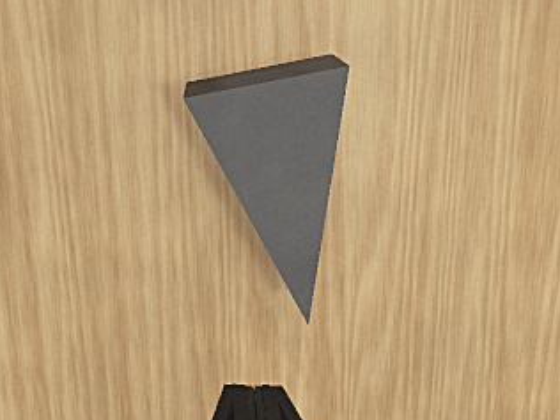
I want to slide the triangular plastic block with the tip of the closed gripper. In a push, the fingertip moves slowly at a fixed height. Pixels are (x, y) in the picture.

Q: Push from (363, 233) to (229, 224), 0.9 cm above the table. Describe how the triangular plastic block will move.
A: It slides, and turns clockwise by about 45° (seen from above).

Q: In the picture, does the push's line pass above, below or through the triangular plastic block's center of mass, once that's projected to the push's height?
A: Below it

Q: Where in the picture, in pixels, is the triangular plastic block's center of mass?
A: (276, 156)
